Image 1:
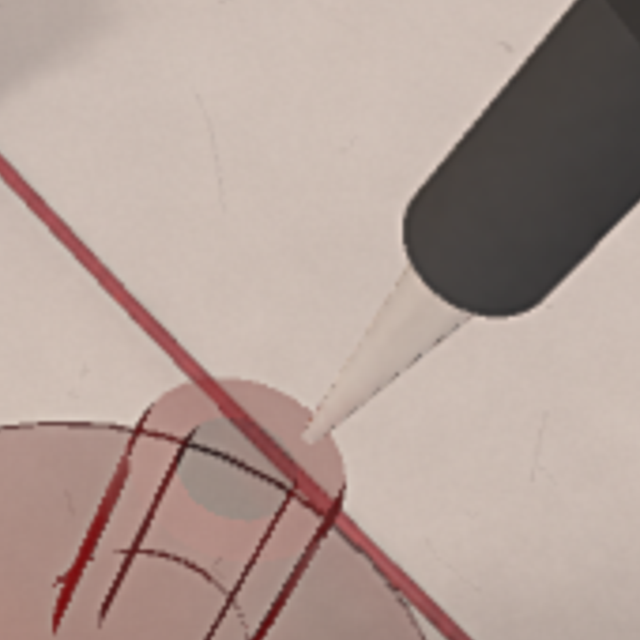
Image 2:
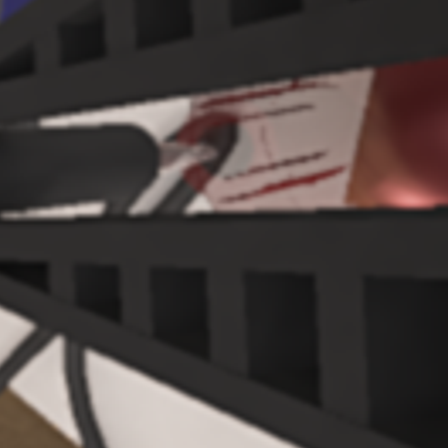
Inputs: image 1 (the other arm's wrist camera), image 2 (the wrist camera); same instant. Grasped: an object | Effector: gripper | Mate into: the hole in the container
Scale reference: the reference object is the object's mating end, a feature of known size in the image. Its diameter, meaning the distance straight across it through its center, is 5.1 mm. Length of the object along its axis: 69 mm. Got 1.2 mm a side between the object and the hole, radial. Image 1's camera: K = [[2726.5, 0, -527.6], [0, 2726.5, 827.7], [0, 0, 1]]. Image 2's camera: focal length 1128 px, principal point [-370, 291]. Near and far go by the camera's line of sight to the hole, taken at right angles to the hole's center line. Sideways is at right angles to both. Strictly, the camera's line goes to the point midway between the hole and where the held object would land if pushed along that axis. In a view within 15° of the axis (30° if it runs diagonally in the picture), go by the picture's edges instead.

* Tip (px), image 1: [310, 436]
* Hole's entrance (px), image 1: [237, 468]
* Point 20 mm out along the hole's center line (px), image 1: [340, 272]
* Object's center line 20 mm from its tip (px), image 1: [472, 255]
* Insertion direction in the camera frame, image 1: [-0.03, 0.42, 0.91]
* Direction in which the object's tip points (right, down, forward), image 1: [-0.13, 0.34, 0.93]
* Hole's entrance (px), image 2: [224, 150]
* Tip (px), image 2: [211, 152]
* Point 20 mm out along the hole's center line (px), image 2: [128, 169]
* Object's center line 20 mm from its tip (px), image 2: [127, 160]
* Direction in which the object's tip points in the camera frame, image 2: [0.78, -0.12, 0.61]
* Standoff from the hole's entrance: 0.9 cm
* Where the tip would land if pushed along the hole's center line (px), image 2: [251, 144]
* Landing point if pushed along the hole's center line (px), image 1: [267, 512]

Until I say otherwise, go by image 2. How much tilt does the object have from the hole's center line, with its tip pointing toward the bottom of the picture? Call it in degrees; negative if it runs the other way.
3

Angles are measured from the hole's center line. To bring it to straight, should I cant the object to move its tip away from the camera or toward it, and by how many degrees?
Tip toward the camera, 7°

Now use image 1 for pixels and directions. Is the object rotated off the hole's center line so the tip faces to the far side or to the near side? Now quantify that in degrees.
Far side, 2°

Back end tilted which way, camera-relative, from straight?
Toward the camera.
